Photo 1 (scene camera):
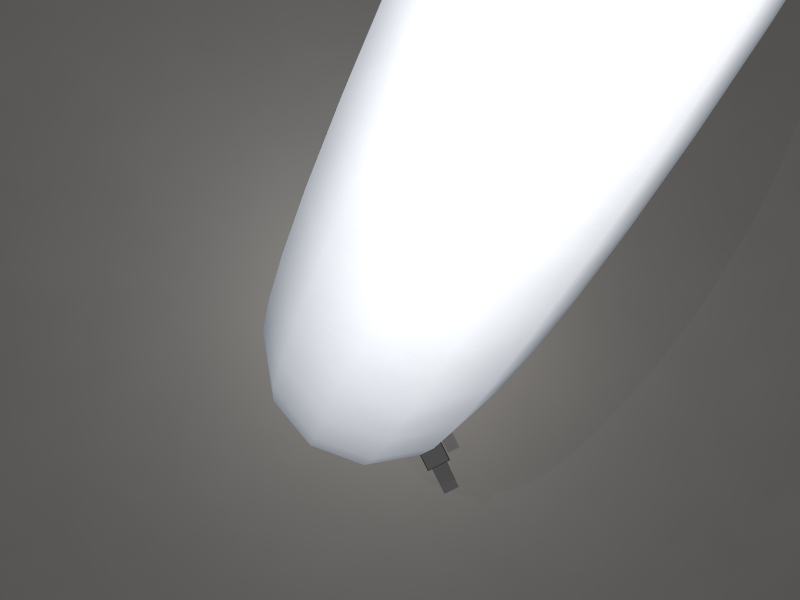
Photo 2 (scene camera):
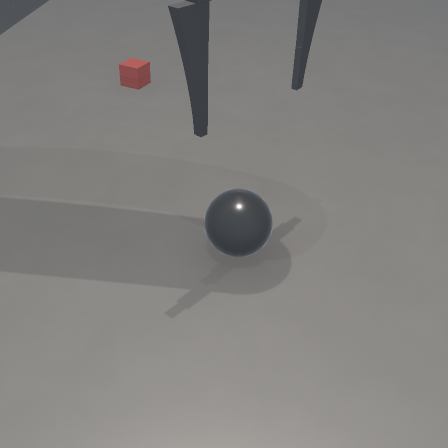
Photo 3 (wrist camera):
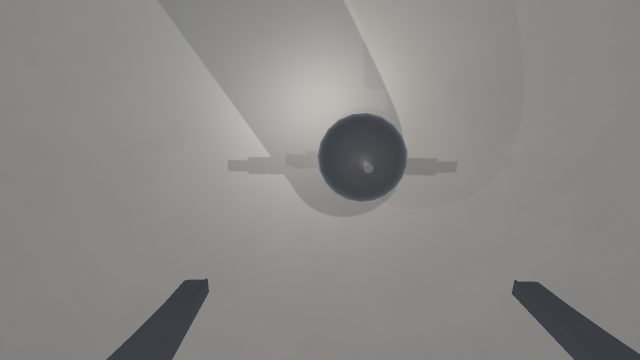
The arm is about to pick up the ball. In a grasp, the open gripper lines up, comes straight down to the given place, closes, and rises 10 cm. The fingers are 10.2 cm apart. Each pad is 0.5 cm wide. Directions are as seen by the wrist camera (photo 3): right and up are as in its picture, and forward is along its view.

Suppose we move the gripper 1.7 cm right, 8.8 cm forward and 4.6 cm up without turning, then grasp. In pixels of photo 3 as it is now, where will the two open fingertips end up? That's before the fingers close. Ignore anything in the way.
(286, 162) and (452, 163)

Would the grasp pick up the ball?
No

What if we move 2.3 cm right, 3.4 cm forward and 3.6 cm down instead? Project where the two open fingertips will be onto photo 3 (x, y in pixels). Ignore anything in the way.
(287, 340) and (517, 341)

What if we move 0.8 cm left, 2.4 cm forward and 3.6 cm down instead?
(209, 352) and (457, 353)

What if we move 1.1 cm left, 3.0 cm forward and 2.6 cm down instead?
(208, 323) and (444, 324)
